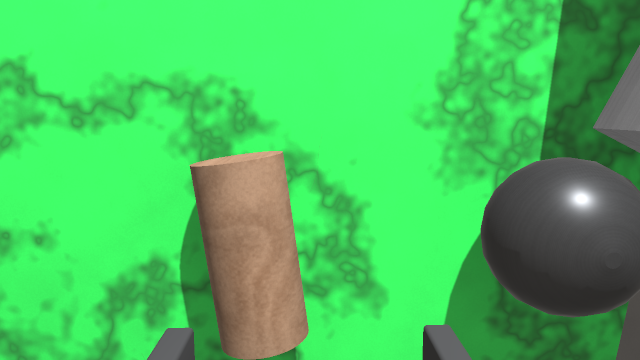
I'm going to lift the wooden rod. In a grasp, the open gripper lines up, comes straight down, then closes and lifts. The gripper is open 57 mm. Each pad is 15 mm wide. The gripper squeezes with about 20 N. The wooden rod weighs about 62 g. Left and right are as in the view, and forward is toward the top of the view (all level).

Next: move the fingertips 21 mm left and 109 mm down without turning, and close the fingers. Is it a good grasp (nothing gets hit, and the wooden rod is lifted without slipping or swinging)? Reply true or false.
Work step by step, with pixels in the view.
Open fingertips: (205, 238) and (324, 237)
Their height above the table: 3 mm
Way in: clear.
The fingers overlap it by 37 mm from their tips.
Width at the pads: 41 mm
Once gripped, the pads press on it about 5° from head-on.
Weight: about 62 g
Center of mass: (251, 249), 0 mm horizontally from the middle of where it's gripped
The pads can hold that.
Answer: true

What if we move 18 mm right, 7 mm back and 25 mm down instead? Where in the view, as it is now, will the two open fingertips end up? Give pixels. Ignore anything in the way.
(273, 335) and (458, 332)

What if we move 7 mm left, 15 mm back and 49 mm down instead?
(208, 324) and (367, 323)
